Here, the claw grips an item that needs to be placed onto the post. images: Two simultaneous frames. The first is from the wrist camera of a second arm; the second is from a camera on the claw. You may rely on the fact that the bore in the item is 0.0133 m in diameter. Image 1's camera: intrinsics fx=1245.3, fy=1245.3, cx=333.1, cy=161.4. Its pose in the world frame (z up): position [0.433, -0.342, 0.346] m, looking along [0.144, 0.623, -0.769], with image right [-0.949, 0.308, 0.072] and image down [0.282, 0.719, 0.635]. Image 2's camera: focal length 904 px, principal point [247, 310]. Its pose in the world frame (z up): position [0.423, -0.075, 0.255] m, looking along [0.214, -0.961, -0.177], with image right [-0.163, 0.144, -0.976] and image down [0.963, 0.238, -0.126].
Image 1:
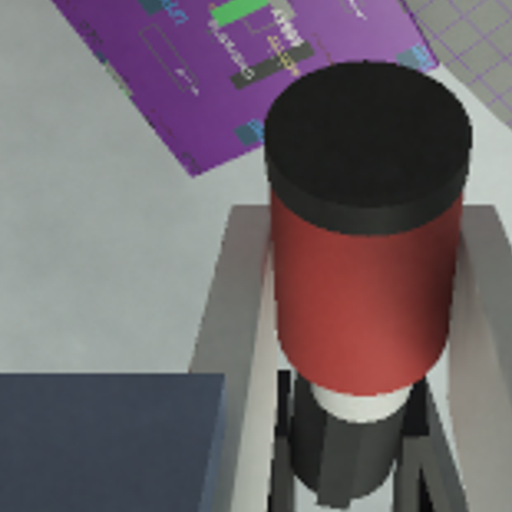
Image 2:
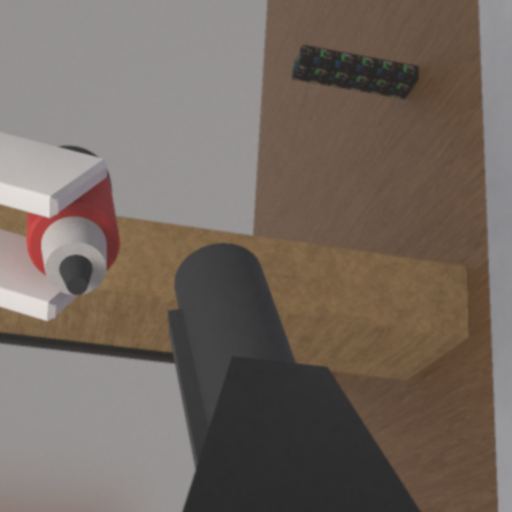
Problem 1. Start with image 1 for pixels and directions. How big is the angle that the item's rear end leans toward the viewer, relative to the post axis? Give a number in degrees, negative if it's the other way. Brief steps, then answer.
Leading end at [373, 241]
50 mm back along its center line: [341, 450]
If it were straight, that would be at [365, 450]
The difference has a component of 1.1 px toward the viewer
At about 5.68 px/mm, that's 1.1 / 5.68 = 0.2 mm
Its rear end leans asin(0.2 / 50) = 0° that way
Final answer: 0

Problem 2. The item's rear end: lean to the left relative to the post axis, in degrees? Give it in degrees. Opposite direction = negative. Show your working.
Leading end at [373, 241]
50 mm back along its center line: [341, 450]
If it were straight, that would be at [365, 450]
The difference has a component of 24.0 px to the left
At about 6.45 px/mm, that's 24.0 / 6.45 = 3.7 mm
Its rear end leans asin(3.7 / 50) = 4° that way, so its leading end points to the right
Final answer: 4

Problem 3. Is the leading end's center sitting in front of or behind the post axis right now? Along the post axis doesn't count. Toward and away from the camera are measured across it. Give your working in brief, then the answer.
Image 1: leading end at [373, 241], post at [360, 409]
Image 2: leading end at [218, 280], post at [77, 286]
Let g be the gap along the axis, d the offset away from image 1's camera, and s the offset to the right in image 1
s ≈ 0.9 mm
In image 1 it looks -20.9 mm out along the axis: 0.54 g - 0.84 d = -20.9
In image 2 it looks 25.4 mm across the axis (right is positive): 1.0 d + 0.06 s = 25.4
Solving: g = 0.7 mm, d = 25.3 mm
Final answer: Behind

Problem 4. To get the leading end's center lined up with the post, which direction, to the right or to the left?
Left
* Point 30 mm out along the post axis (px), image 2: [85, 387]
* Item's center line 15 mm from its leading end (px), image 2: [232, 330]
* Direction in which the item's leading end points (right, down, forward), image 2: [-0.19, -0.59, 0.79]
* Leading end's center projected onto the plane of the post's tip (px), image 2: [217, 278]
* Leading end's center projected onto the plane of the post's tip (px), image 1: [373, 237]

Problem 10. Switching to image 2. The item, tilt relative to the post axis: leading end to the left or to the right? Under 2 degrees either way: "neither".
neither
